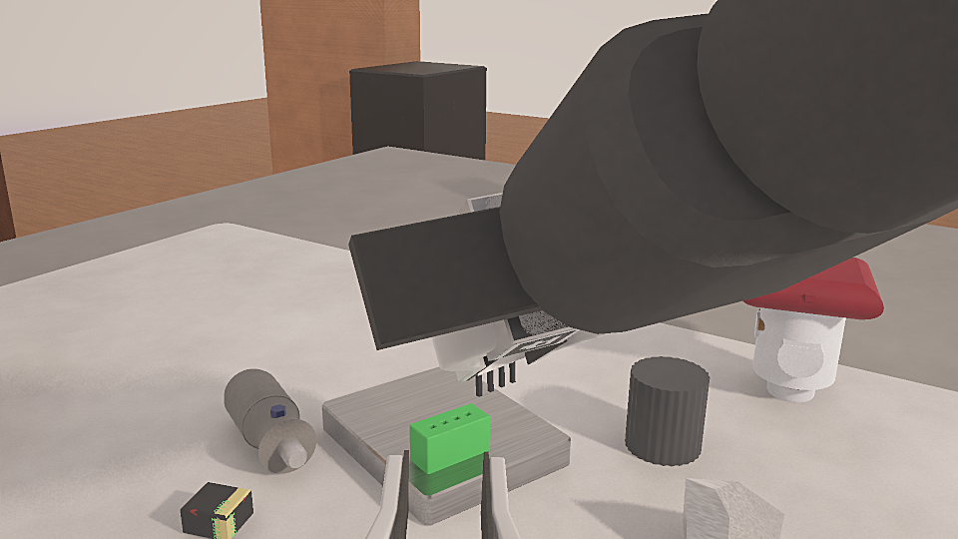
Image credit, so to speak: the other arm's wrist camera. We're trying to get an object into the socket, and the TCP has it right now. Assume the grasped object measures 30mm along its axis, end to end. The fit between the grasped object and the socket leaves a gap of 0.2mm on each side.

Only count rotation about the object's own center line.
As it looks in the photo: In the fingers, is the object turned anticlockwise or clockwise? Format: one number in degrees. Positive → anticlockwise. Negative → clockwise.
+20
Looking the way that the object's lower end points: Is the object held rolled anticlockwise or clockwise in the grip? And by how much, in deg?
20° anticlockwise
